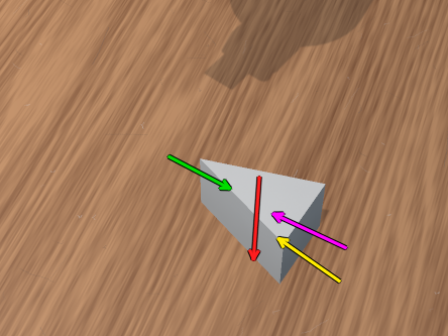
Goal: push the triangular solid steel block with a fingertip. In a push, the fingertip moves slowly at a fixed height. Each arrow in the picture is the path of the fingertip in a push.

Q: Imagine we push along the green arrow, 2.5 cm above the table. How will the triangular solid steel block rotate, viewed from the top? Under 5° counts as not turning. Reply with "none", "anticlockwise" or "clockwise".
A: none
